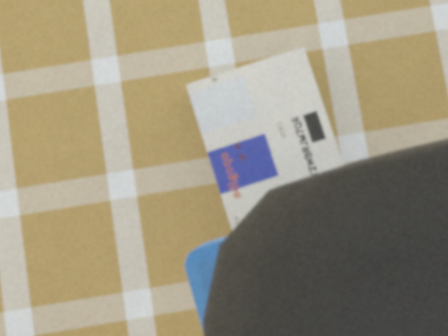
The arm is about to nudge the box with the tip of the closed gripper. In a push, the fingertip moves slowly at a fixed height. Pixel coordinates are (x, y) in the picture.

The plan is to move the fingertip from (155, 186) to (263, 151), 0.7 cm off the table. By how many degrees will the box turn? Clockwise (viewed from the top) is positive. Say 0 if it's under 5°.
0
